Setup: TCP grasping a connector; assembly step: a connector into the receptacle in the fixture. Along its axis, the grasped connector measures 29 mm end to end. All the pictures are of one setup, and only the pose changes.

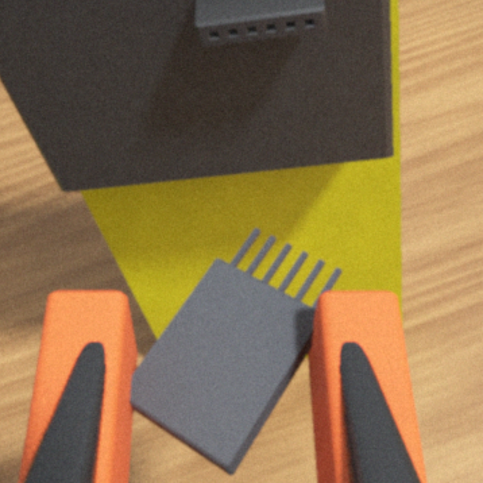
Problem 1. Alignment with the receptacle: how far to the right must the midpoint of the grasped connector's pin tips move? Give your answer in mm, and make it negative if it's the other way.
-3.0
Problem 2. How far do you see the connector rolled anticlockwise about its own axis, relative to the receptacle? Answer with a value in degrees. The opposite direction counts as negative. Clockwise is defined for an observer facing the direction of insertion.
0
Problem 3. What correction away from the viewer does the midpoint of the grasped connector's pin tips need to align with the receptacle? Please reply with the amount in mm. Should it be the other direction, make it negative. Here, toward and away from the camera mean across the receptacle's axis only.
-21.4
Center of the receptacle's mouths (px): (261, 29)
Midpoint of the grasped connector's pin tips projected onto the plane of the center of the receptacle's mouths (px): (289, 132)
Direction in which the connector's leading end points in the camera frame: [0.56, -0.70, 0.45]

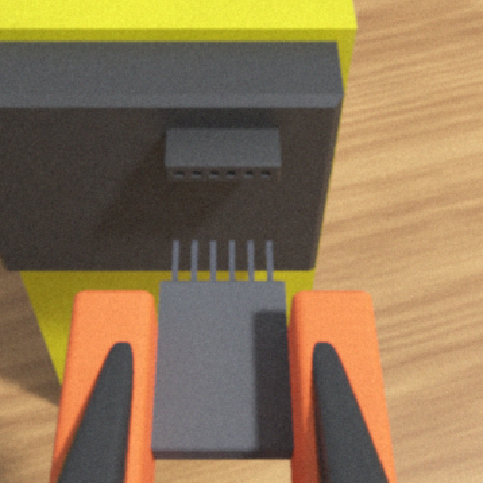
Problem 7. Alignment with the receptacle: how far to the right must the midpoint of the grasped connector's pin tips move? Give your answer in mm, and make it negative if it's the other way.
0.0
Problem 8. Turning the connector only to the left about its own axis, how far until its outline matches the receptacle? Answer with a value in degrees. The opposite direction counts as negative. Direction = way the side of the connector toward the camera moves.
0
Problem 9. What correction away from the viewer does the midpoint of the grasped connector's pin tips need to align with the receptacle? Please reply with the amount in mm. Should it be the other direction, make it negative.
0.0
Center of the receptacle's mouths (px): (222, 174)
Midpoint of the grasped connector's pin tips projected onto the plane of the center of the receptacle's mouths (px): (222, 174)
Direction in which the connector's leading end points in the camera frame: [0.00, -0.75, 0.66]

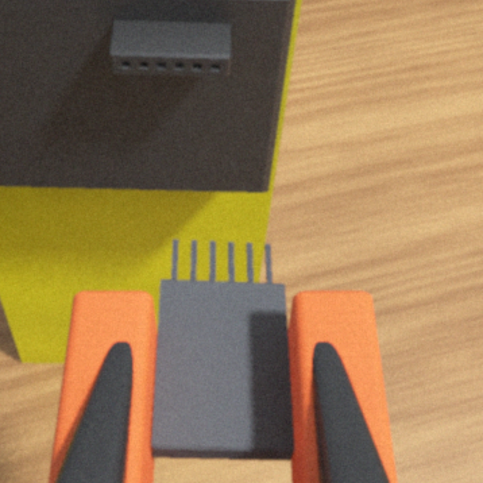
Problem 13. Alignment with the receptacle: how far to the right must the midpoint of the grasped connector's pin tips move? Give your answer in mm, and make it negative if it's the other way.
-7.9
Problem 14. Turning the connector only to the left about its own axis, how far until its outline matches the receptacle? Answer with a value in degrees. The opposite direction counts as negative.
+2
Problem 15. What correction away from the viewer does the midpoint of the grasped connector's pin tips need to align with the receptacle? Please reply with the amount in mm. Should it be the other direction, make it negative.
-13.2
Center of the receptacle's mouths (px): (170, 66)
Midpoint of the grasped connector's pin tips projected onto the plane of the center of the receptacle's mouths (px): (221, 128)
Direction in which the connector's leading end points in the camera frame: [0.00, -0.74, 0.67]
